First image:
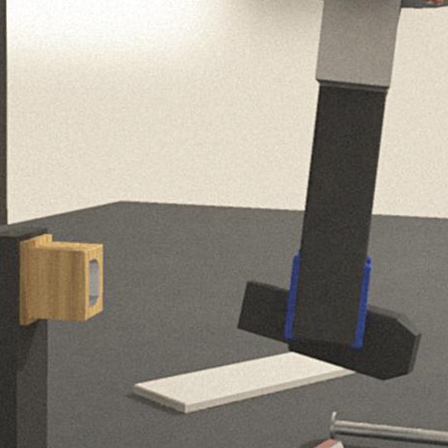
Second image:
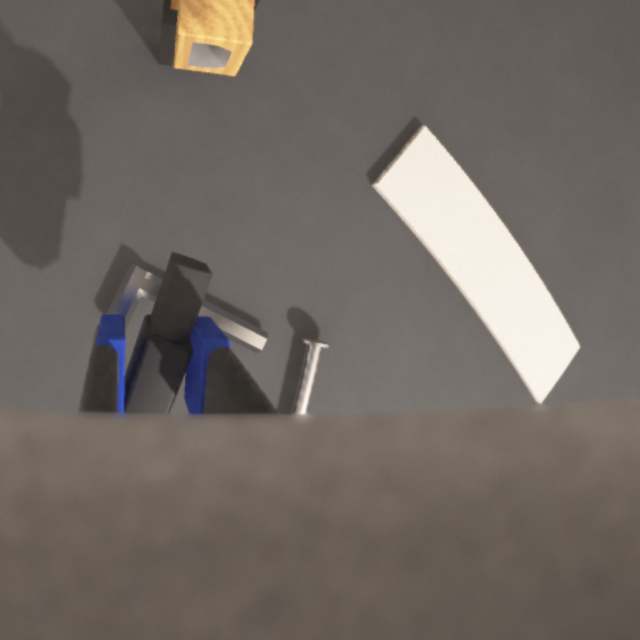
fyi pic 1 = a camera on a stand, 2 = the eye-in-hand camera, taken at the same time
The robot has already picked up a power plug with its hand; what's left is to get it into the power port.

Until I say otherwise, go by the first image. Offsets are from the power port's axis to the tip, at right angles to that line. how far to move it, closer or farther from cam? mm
closer, 1.8 mm
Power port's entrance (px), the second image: (209, 56)
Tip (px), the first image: (247, 303)
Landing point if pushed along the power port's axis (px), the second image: (211, 63)
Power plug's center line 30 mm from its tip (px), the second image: (151, 377)
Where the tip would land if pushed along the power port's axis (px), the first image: (95, 293)
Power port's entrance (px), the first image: (94, 282)
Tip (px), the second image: (192, 262)
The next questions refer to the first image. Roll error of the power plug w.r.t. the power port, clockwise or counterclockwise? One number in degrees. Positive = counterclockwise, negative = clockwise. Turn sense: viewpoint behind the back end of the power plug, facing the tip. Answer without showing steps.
-3
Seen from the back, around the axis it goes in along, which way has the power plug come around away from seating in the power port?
Clockwise
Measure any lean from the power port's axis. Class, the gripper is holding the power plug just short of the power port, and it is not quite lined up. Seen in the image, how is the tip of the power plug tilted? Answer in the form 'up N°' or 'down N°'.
up 12°
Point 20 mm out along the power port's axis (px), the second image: (202, 137)
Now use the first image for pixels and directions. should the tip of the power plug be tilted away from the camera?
no
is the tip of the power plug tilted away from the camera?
yes
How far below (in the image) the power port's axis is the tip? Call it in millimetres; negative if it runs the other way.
+3.5
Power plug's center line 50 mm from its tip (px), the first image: (405, 350)
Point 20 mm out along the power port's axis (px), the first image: (155, 285)
